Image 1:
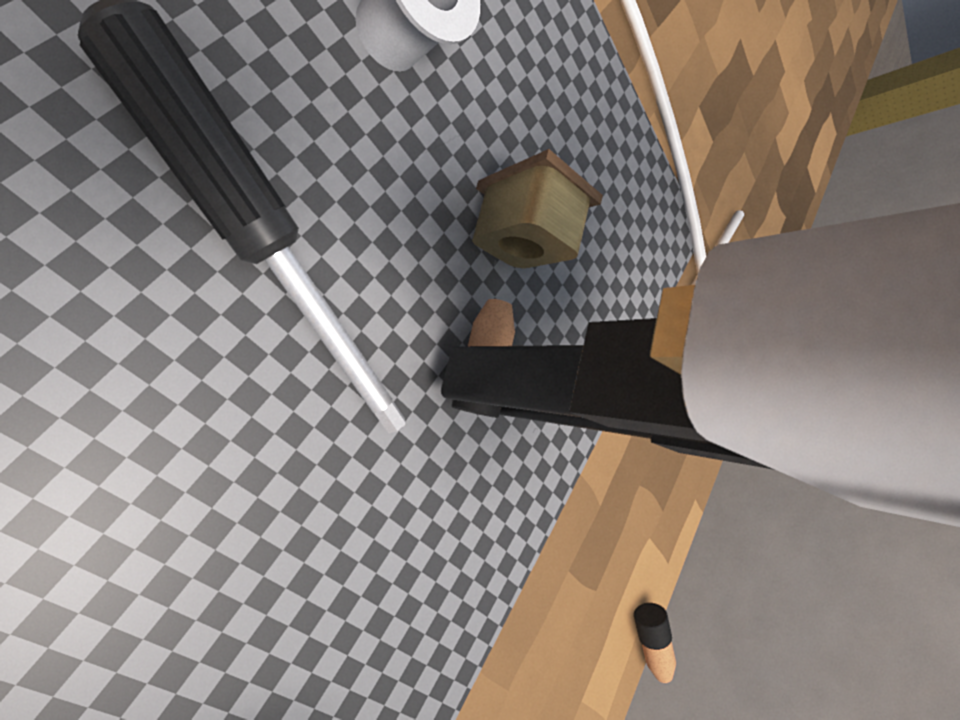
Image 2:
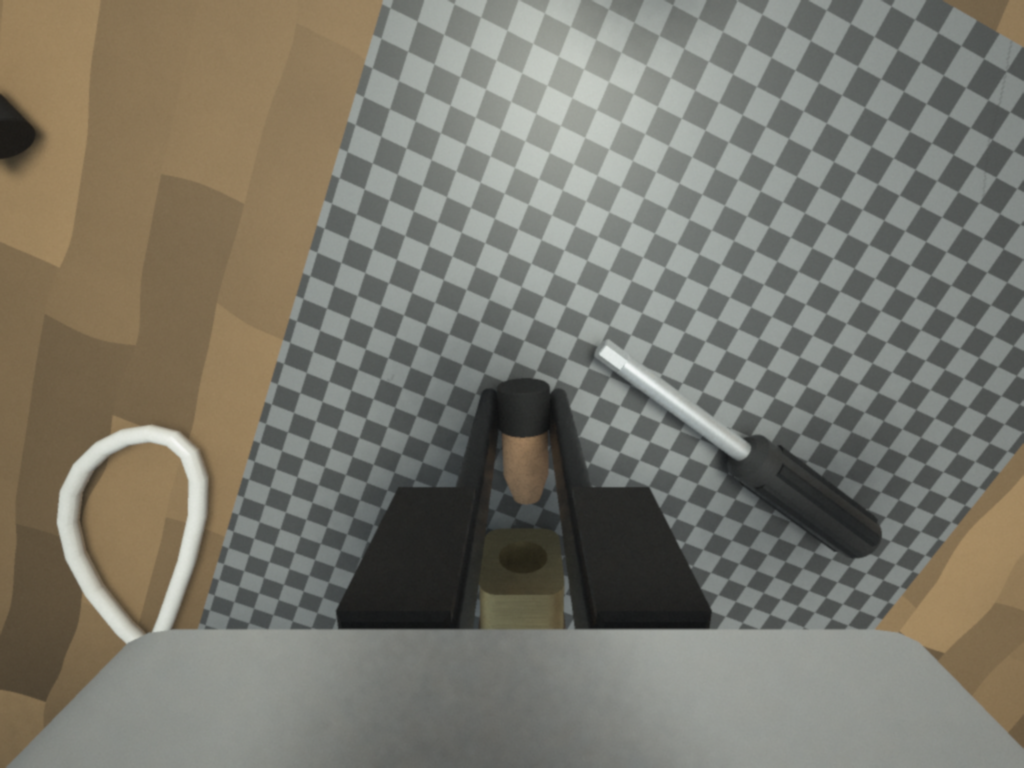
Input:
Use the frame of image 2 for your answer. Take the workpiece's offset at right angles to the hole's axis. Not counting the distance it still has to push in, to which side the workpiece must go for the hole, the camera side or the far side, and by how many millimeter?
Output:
To the camera side, 3.0 mm.

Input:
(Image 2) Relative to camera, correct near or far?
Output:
Near

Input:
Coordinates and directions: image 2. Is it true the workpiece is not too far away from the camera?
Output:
No

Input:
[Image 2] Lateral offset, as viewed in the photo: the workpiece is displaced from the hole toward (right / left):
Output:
Right

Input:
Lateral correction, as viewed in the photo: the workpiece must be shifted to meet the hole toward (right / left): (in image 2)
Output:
Left

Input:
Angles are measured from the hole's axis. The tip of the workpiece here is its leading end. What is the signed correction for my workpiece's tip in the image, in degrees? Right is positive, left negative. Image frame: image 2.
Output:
-2°
